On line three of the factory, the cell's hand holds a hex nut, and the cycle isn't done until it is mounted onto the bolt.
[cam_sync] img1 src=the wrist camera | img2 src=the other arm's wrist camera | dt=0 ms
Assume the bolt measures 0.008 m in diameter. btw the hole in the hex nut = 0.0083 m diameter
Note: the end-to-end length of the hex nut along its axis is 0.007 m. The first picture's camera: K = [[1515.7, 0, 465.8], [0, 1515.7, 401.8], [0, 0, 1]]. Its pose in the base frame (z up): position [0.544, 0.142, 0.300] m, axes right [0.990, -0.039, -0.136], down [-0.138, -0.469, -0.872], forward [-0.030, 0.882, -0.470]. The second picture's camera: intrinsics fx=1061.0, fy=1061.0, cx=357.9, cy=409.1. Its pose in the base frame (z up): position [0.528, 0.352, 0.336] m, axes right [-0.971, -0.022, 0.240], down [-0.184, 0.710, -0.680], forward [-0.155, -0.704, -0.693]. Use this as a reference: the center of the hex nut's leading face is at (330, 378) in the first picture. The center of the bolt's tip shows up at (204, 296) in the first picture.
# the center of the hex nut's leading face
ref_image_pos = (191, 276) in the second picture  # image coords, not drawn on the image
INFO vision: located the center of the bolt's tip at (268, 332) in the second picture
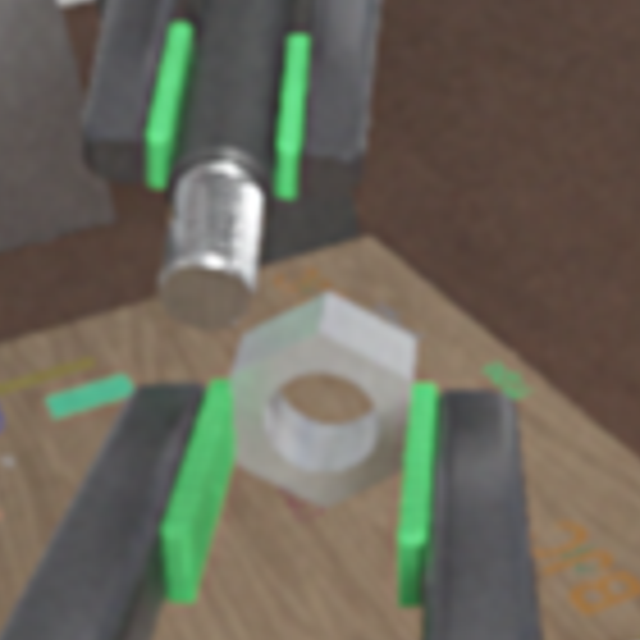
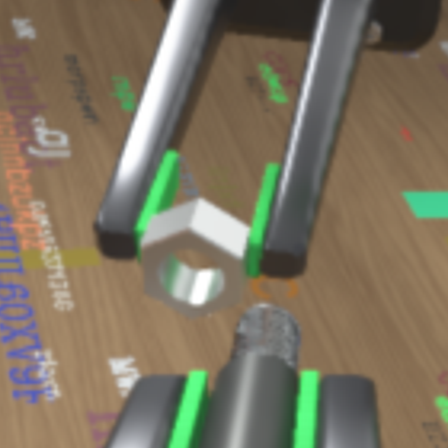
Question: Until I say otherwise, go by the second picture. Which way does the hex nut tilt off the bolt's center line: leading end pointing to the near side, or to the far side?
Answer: Far side
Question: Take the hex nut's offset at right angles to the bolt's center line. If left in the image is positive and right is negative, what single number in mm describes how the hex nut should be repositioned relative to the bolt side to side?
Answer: -10.8 mm
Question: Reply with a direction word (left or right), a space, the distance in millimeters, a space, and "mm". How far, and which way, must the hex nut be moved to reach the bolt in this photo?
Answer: right 10.8 mm
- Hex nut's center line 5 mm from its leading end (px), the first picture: (324, 410)
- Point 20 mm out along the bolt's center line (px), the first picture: (178, 470)
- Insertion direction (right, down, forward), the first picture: [-0.03, -0.68, 0.73]
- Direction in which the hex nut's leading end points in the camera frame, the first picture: [0.01, -0.49, 0.87]
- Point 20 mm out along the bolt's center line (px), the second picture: (279, 266)
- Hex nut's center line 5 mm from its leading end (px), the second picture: (198, 253)
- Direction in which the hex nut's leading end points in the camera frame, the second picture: [-0.07, 0.69, -0.72]
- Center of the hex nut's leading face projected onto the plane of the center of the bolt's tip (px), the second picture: (177, 315)
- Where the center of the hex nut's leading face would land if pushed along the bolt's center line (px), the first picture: (335, 284)
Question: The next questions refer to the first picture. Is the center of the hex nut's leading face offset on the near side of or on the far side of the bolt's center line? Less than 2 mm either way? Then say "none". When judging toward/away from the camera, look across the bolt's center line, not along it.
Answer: Near side
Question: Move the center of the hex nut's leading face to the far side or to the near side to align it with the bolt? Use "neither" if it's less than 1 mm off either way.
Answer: Far side
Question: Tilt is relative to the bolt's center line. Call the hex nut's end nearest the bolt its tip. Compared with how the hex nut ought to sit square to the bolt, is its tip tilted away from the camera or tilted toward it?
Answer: Away from the camera
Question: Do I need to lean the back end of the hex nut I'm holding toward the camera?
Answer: No.
